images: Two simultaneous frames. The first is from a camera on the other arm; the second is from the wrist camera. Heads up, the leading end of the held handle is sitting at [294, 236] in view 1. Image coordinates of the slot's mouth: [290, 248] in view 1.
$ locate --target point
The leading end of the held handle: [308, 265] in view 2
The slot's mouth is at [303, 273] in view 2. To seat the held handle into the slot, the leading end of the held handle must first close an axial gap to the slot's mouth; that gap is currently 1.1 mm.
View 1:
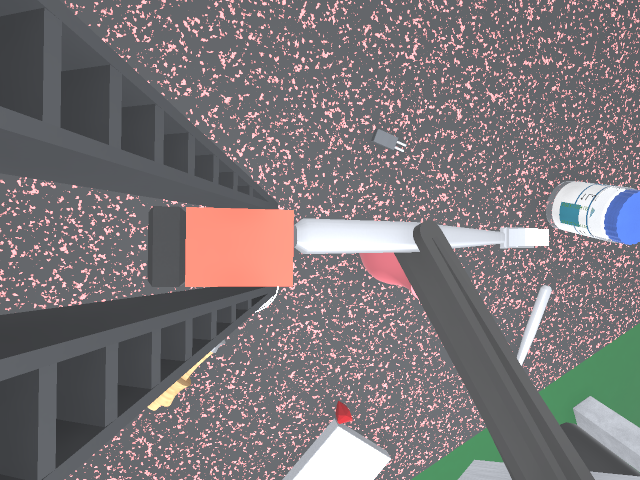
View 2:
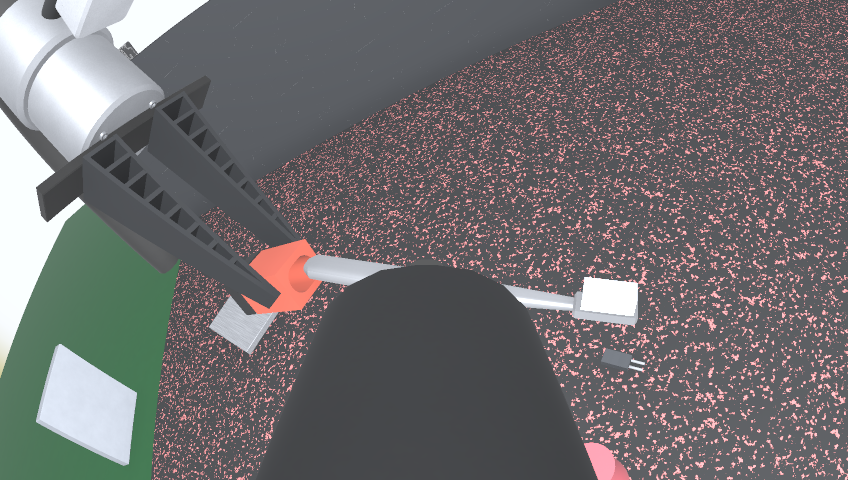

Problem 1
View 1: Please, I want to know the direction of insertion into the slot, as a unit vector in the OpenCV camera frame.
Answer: [-0.99, -0.01, -0.16]
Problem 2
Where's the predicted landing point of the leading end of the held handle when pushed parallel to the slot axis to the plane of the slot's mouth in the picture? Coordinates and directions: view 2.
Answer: [306, 265]
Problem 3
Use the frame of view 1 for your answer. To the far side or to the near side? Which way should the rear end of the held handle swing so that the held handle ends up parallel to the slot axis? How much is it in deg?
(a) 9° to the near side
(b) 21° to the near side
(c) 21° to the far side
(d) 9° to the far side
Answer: b
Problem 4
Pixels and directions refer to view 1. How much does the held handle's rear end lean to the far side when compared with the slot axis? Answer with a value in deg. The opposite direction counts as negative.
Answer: 21
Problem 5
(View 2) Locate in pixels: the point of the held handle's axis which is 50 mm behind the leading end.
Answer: [404, 280]
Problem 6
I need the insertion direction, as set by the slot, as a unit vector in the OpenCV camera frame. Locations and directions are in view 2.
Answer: [-0.82, 0.17, 0.54]
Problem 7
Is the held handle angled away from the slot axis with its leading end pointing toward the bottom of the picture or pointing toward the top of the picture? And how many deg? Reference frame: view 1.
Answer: Down, 1°
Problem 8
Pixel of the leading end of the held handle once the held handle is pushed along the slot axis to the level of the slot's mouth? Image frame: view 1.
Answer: [291, 236]
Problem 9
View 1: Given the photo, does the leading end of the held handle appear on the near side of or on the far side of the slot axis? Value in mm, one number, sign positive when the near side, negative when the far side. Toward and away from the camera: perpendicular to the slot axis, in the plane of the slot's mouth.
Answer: 1.1
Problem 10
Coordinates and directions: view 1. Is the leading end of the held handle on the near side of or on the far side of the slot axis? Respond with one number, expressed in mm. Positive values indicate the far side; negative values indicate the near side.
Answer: -1.1
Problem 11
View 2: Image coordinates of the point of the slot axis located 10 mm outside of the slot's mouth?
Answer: [317, 271]
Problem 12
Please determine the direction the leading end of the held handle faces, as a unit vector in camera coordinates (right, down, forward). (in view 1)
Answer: [-0.86, 0.01, -0.51]
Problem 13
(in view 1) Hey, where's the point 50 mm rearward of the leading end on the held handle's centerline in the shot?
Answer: [397, 237]
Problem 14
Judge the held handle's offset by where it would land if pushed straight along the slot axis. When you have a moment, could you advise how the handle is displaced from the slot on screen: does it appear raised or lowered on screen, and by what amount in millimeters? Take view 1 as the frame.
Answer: Raised, 4.6 mm
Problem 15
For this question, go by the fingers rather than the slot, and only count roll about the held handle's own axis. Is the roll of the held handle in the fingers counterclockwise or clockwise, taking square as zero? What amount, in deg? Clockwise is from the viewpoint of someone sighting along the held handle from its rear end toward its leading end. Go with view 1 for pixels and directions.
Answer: Counterclockwise, 20°
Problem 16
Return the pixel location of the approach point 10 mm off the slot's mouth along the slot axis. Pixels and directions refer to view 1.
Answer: [317, 248]
